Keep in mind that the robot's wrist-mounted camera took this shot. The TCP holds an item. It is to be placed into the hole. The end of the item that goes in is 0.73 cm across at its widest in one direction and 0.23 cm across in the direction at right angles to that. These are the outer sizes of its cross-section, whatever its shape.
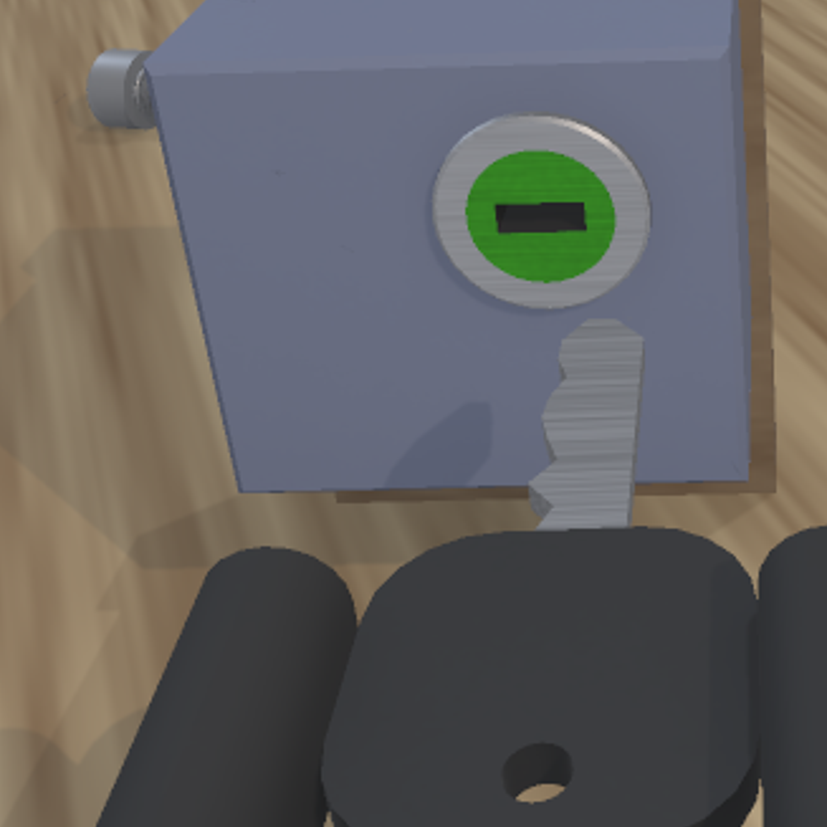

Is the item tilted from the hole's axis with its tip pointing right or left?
left

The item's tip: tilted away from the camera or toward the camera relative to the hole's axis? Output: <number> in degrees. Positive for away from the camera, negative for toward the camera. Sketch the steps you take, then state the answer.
If it were straight, the item would be seen about 33° from end-on
It's seen about 34° from end-on
Its back end leans 34 - 33 = 1° away from the camera, so its tip points toward the camera
Final answer: -1

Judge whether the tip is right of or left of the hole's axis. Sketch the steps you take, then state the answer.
Tip at x=602, y=330, hole at x=540, y=217
Gap along the axis ≈ 11.8 mm
Pushed straight in, it lands at x=615, y=260
Its miss has a component of 82.2 px right
Scale that way ≈ 11.25 px/mm
Offset = 82.2 / 11.25 = 7.3 mm
Final answer: right

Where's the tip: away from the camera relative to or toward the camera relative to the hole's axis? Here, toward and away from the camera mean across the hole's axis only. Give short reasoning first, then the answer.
Tip at x=602, y=330, hole at x=540, y=217
Gap along the axis ≈ 11.8 mm
Pushed straight in, it lands at x=615, y=260
Its miss has a component of 24.8 px away from the camera
Scale that way ≈ 9.78 px/mm
Offset = 24.8 / 9.78 = 2.5 mm
Final answer: away

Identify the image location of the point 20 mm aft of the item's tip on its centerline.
x=581, y=487

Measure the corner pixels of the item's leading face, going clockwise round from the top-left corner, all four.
x=587, y=319, x=614, y=318, x=616, y=341, x=590, y=342

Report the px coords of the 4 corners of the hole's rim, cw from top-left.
x=494, y=203, x=584, y=201, x=586, y=231, x=497, y=233
